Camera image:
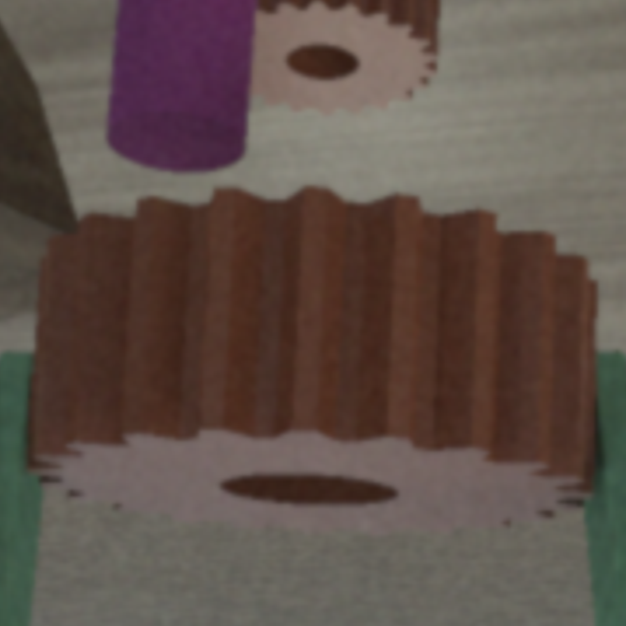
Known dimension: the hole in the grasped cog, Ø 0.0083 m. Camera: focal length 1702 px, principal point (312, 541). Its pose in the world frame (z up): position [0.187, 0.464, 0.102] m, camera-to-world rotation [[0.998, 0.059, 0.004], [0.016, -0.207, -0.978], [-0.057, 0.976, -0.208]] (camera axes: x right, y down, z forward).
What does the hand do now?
Tilt the grasped cog's back end 3.6° nearer to the camera, pivoting on its leading end. Shift the grasped cog 7 mm to the left and 2 mm further from the camera. Then slide it straight on.
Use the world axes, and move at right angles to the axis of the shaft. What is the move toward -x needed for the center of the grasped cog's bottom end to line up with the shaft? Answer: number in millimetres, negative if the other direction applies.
7
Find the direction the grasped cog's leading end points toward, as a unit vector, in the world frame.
[-0.01, 0.06, -1.00]
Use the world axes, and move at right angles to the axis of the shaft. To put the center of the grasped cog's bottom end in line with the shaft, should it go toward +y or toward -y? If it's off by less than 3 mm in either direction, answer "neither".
neither
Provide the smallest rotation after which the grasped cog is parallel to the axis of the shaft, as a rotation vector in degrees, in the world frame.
[-4, -1, 0]
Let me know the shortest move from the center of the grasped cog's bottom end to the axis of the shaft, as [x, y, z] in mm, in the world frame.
[-7.3, -1.3, 0.0]
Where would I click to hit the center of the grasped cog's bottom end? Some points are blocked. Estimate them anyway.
(318, 283)
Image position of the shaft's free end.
(176, 143)
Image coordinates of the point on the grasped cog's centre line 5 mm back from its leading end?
(314, 387)
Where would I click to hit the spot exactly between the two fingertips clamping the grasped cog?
(312, 385)
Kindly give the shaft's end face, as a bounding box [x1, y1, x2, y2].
[105, 111, 246, 173]
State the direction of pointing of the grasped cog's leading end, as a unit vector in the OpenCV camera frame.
[0.05, -0.99, 0.15]
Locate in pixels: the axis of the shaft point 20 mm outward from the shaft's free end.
(144, 545)
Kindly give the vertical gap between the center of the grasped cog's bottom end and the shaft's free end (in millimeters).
7 mm
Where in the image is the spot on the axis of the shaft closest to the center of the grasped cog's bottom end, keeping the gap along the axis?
(164, 283)
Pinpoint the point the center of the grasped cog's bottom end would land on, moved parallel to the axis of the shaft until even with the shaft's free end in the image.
(327, 140)
